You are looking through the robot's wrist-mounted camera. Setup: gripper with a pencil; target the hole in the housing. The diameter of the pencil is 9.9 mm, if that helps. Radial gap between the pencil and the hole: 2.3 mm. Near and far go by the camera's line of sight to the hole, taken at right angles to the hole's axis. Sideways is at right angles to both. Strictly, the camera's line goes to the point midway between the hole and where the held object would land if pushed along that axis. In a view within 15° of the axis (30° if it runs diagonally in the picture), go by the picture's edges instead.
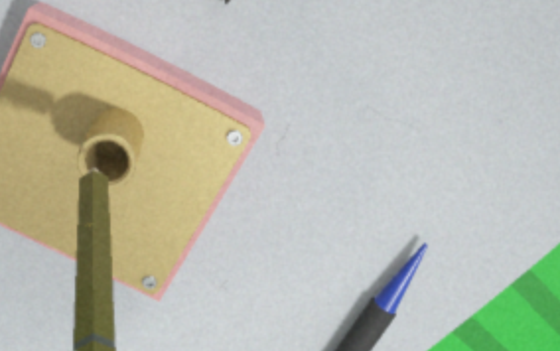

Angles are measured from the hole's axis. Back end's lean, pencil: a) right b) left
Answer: a
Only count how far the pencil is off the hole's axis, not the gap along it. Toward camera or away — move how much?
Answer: 1.5 mm away from the camera.
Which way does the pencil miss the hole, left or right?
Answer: left
